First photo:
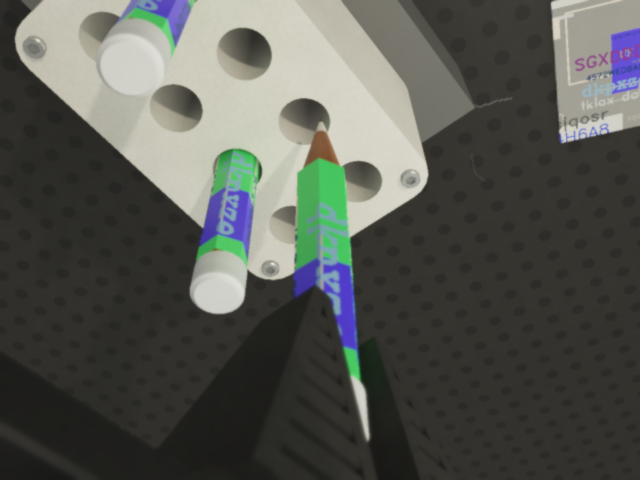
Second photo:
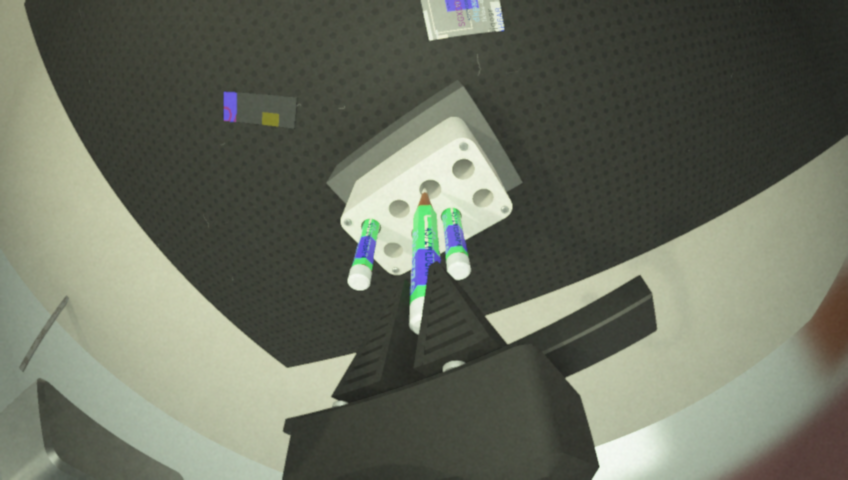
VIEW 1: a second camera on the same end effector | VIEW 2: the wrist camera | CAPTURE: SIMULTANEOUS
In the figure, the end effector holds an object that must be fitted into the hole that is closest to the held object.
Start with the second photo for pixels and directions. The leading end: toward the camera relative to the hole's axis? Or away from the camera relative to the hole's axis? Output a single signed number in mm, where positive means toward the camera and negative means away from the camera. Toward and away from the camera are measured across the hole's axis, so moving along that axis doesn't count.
4

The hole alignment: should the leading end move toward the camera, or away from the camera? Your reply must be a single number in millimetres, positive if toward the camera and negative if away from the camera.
-4
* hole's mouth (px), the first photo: (304, 122)
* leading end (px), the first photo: (320, 123)
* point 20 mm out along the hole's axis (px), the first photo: (303, 163)
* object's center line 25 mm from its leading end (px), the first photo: (322, 180)
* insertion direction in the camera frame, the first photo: [-0.01, -0.59, 0.81]
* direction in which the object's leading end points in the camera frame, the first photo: [-0.01, -0.59, 0.81]
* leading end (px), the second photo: (424, 189)
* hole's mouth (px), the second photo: (430, 189)
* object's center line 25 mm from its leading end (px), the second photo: (425, 214)
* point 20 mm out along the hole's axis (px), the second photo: (431, 207)
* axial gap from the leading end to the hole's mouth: 8 mm
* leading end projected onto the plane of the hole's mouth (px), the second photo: (424, 182)
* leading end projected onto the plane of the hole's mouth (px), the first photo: (320, 108)

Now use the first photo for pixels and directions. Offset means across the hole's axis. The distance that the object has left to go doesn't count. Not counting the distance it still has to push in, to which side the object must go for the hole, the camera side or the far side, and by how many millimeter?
To the far side, 4 mm.

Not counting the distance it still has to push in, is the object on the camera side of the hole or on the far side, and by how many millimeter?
On the camera side, 4 mm.

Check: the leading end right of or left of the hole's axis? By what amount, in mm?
right, 4 mm
